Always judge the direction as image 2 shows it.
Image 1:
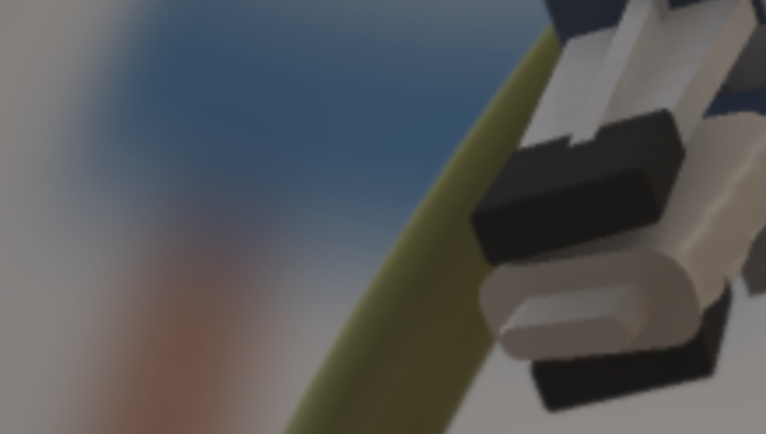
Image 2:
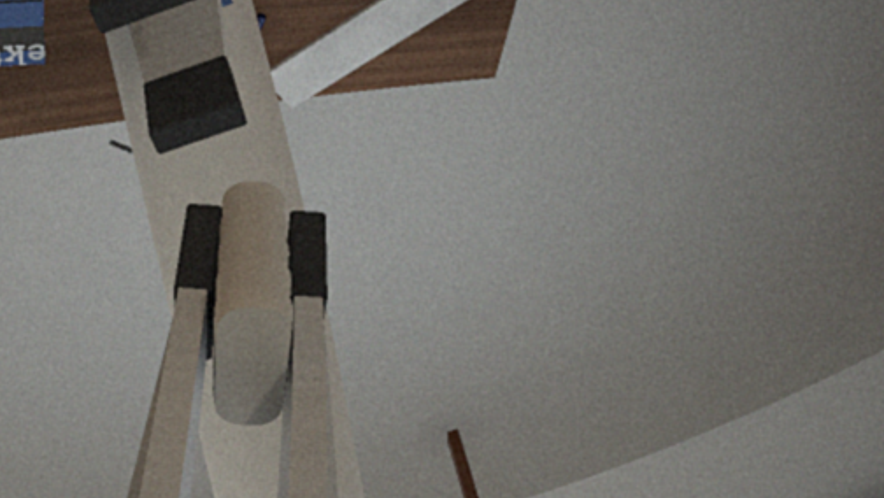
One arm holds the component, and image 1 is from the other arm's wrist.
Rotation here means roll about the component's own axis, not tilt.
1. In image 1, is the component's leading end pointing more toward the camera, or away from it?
Toward
